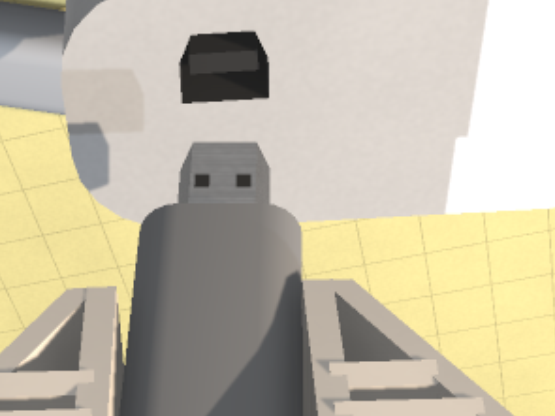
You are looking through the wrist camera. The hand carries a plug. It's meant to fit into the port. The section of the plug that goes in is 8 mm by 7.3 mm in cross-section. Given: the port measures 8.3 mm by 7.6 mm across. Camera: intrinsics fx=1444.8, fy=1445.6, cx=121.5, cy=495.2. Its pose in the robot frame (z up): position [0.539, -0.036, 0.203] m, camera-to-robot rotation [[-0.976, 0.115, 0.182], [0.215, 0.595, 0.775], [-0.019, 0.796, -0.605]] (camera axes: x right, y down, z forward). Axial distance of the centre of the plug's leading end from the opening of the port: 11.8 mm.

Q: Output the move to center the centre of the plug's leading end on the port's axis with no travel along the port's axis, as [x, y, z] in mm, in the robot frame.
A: [-0.6, -2.7, 0.0]

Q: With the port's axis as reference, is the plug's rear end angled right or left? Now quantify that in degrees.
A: Left, 3°

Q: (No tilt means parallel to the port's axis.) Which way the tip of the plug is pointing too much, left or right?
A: It points too much to the right.

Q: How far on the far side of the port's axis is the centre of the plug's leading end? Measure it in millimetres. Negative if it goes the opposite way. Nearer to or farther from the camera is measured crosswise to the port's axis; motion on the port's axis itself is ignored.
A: 2.7

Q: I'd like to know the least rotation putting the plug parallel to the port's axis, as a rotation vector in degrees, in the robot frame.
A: [-4, -3, 0]

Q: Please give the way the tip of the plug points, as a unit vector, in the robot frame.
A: [-0.05, 0.07, -1.00]

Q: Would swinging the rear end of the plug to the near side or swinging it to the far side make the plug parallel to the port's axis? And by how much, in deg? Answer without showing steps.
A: Far side, 4°

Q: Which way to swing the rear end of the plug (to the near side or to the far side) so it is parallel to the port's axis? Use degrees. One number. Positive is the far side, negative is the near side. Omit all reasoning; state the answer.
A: 4

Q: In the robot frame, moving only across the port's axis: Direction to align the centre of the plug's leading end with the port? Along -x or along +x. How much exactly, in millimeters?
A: -x, 0.6 mm

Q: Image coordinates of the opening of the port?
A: [223, 67]

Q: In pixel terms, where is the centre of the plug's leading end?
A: [225, 174]

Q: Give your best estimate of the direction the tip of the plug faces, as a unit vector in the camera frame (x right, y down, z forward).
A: [0.08, -0.76, 0.65]

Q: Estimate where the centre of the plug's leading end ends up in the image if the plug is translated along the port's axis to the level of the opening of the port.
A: [222, 91]

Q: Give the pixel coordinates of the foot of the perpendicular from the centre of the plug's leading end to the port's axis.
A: [227, 150]
